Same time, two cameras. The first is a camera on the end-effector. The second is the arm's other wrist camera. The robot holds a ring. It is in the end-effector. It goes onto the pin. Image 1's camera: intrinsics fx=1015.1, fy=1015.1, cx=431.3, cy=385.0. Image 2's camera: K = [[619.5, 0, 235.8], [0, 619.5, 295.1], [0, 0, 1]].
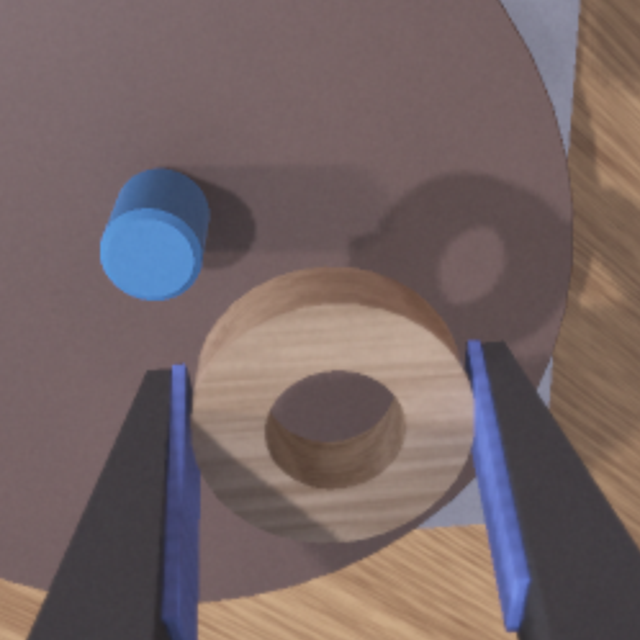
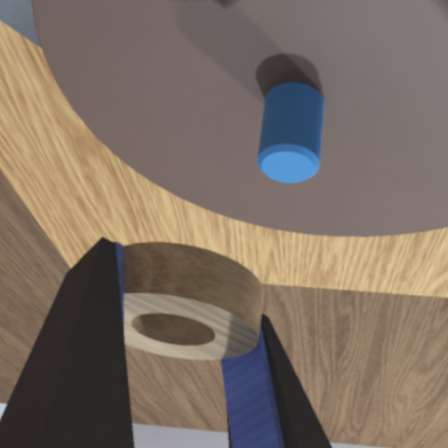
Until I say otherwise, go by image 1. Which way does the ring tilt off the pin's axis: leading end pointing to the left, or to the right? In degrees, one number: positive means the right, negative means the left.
-1

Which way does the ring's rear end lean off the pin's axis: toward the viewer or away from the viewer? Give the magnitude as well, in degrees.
0°
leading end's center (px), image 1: (330, 387)
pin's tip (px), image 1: (150, 258)
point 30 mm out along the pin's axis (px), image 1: (122, 362)
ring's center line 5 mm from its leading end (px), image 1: (333, 410)
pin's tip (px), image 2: (287, 167)
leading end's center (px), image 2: (182, 282)
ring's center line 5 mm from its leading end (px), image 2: (177, 308)
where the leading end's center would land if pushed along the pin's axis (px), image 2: (211, 111)
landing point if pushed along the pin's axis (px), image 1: (319, 251)
